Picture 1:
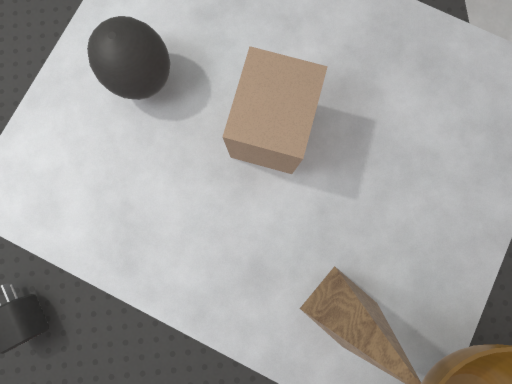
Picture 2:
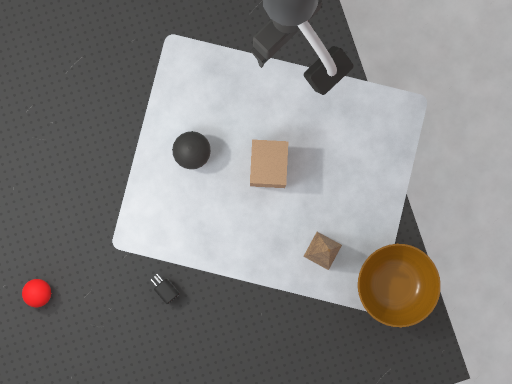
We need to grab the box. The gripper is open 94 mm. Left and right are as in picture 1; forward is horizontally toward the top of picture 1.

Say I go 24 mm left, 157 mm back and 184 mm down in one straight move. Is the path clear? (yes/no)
no
